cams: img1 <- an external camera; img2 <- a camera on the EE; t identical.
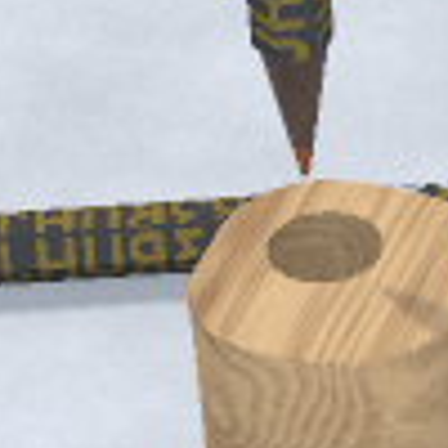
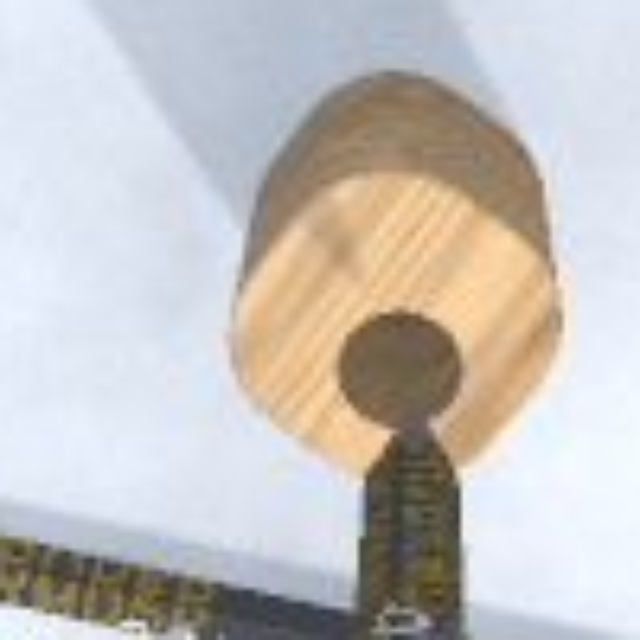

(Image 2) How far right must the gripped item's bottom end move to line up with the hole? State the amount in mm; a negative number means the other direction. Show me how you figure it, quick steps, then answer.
Leading end at [414, 407], hole at [400, 370]
Gap along the axis ≈ 11.4 mm
Pushed straight in, it lands at [414, 368]
Its miss has a component of 14.4 px right
Scale that way ≈ 9.37 px/mm
Offset = 14.4 / 9.37 = 1.5 mm
Answer: -1.5
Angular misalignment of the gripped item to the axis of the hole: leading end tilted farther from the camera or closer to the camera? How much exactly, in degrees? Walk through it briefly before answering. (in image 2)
Leading end at [414, 407]
30 mm back along its center line: [411, 527]
If it were straight, that would be at [412, 528]
The difference has a component of 0.9 px closer to the camera
At about 9.94 px/mm, that's 0.9 / 9.94 = 0.1 mm
Its rear end leans asin(0.1 / 30) = 0° that way
Answer: 0°
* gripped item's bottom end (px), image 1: [305, 173]
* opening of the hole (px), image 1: [325, 246]
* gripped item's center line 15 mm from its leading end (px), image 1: [295, 69]
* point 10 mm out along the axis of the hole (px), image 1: [318, 179]
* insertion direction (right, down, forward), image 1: [-0.06, 0.77, 0.63]
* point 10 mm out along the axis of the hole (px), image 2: [399, 405]
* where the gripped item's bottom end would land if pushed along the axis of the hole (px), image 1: [313, 251]
